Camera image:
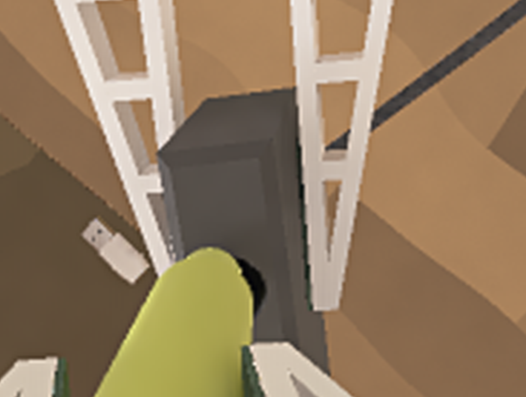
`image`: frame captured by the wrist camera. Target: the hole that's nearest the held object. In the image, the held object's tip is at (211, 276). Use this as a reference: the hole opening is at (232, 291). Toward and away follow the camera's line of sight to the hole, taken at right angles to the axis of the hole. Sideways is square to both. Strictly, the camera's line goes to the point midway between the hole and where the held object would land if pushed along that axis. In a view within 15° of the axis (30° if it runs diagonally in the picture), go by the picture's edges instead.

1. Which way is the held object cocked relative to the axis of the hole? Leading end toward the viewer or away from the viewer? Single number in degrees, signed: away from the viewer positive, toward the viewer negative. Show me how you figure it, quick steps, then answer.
If it were straight, the held object would be seen about 20° from end-on
It's seen about 19° from end-on
Its back end leans 20 - 19 = 1° toward the viewer, so its leading end points away from the viewer
So: +1
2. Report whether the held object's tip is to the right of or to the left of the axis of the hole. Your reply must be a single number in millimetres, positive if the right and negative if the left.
-4.4
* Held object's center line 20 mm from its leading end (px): (198, 317)
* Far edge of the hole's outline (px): (220, 318)
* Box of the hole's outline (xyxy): [200, 259, 265, 321]
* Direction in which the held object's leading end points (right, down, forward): [0.08, -0.44, 0.90]
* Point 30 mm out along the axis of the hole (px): (206, 359)
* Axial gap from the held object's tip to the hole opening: 1.6 mm
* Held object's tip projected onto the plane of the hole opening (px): (212, 273)
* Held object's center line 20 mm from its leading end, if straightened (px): (191, 318)
